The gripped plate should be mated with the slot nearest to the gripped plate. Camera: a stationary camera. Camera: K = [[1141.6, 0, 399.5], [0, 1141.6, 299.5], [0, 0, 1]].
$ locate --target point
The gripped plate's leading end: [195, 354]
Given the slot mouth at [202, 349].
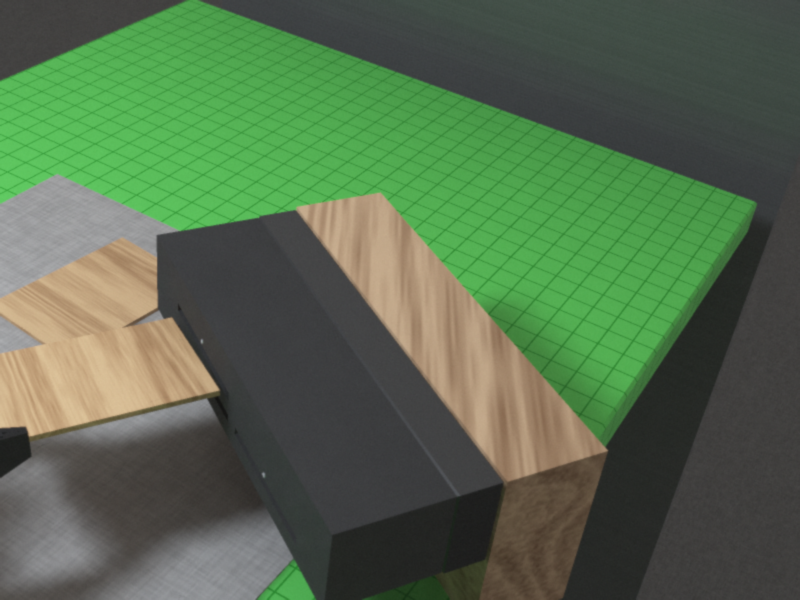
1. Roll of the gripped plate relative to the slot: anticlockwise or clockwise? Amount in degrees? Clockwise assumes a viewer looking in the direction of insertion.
anticlockwise, 7°

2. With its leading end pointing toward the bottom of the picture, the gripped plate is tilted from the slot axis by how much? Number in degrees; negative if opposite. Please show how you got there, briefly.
Leading end at [195, 354]
50 mm back along its center line: [85, 379]
If it were straight, that would be at [85, 378]
The difference has a component of 0.7 px toward the bottom of the picture
At about 2.29 px/mm, that's 0.7 / 2.29 = 0.3 mm
Its tail end leans asin(0.3 / 50) = 0° that way
=> 0

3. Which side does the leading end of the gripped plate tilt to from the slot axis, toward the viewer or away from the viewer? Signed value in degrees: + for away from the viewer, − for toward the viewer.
-1

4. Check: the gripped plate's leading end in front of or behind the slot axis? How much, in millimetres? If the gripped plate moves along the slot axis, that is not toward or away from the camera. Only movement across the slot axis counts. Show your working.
Leading end at [195, 354], slot at [202, 349]
Gap along the axis ≈ 3.3 mm
Pushed straight in, it lands at [202, 352]
Its miss has a component of 0.7 px away from the viewer
Scale that way ≈ 0.59 px/mm
Offset = 0.7 / 0.59 = 1.2 mm
=> behind, 1.2 mm

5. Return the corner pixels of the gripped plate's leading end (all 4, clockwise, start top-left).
[172, 317], [219, 389], [220, 395], [172, 322]

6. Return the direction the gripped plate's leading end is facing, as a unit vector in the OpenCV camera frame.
[0.89, -0.20, 0.42]

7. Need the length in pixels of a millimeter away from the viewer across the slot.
0.6

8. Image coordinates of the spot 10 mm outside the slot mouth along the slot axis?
[181, 354]

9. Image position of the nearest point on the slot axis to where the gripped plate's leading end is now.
[195, 351]
